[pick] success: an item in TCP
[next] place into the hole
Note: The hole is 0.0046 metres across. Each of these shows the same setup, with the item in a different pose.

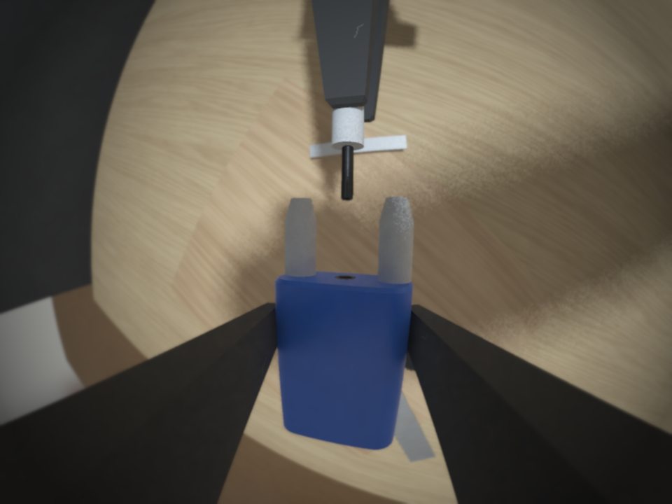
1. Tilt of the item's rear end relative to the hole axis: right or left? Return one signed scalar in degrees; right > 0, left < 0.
0

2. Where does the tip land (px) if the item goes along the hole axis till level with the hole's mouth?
(345, 277)

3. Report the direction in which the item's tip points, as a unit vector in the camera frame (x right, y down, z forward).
[-0.02, 1.00, 0.09]

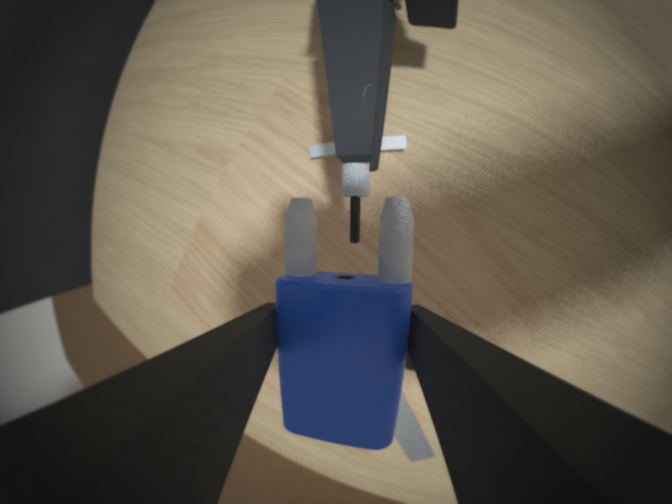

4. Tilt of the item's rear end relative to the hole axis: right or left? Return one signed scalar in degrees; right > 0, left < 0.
0

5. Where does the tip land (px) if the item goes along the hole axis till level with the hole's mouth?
(353, 269)

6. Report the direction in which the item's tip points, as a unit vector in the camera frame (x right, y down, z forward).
[-0.01, 0.99, 0.12]

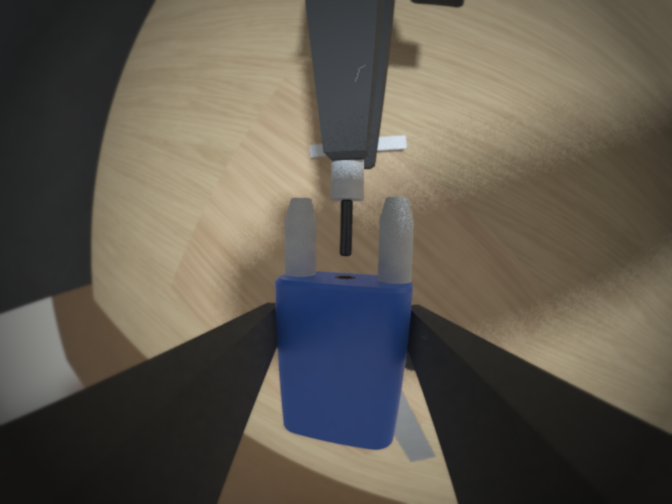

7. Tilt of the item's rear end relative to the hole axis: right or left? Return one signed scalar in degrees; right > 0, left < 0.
0

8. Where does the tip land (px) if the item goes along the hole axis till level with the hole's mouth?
(345, 277)

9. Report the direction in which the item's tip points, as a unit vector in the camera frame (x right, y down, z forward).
[-0.02, 1.00, 0.09]

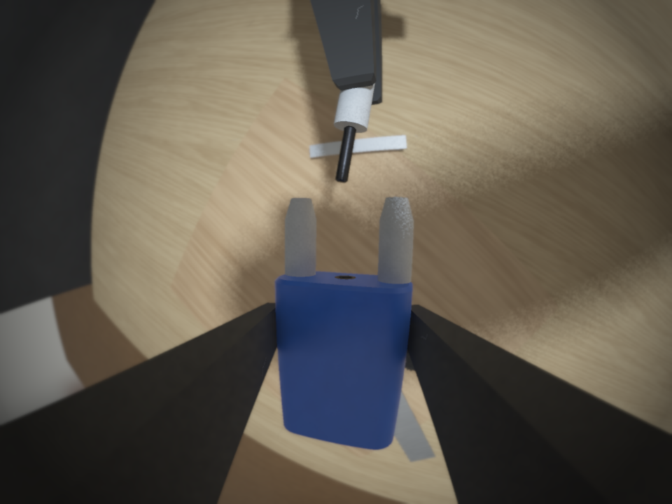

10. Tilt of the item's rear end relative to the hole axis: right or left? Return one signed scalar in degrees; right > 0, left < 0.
9

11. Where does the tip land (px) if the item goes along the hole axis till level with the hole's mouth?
(339, 279)

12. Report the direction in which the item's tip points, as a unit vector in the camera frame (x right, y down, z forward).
[-0.17, 0.98, 0.13]

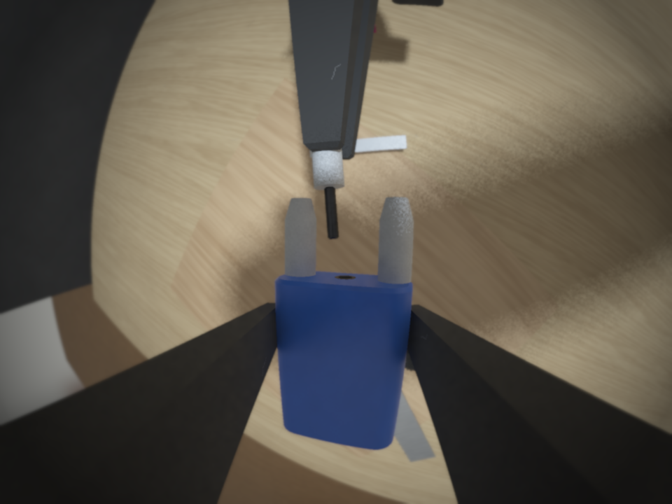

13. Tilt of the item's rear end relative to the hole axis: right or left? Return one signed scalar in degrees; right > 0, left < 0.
-5

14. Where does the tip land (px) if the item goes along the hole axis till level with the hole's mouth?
(332, 273)

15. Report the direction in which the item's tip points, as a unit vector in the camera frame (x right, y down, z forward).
[0.08, 1.00, 0.06]

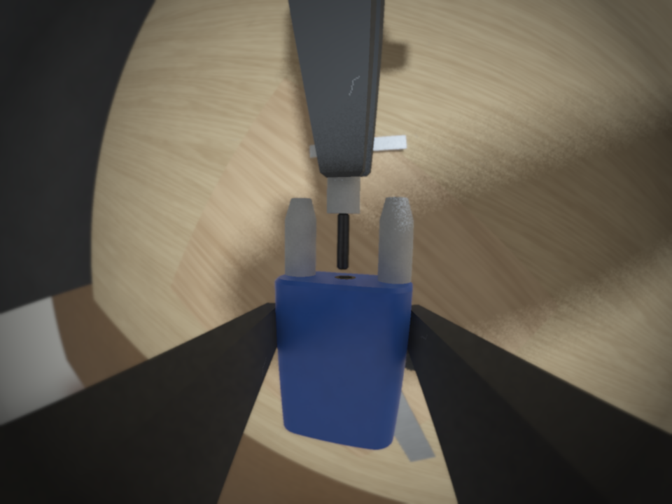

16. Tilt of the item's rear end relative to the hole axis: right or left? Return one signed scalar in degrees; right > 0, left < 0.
0

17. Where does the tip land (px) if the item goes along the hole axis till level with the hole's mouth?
(342, 277)

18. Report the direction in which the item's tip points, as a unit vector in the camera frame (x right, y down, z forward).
[-0.01, 0.99, 0.12]

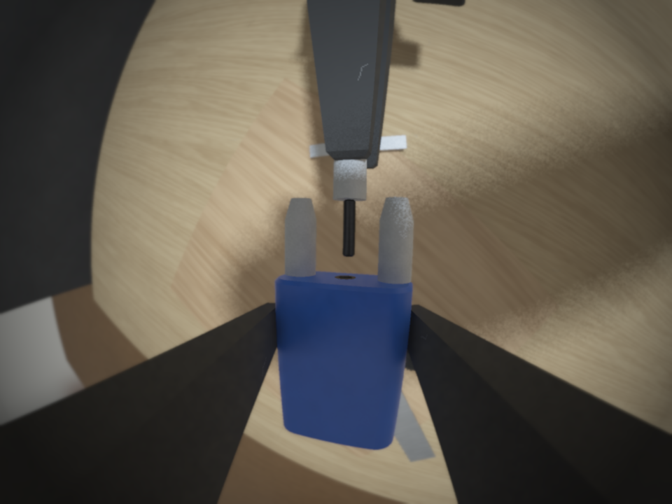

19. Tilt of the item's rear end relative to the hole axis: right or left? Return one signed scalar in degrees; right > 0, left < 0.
0

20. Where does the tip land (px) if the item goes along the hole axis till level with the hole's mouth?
(348, 277)

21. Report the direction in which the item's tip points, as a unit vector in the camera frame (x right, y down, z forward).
[-0.02, 1.00, 0.09]

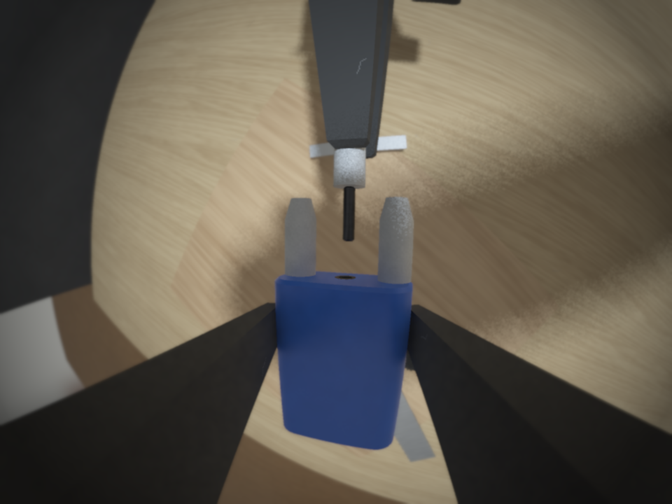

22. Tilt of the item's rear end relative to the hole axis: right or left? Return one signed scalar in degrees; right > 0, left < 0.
0

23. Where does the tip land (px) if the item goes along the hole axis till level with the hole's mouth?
(347, 275)

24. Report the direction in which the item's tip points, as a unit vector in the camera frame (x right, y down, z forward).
[-0.02, 1.00, 0.09]
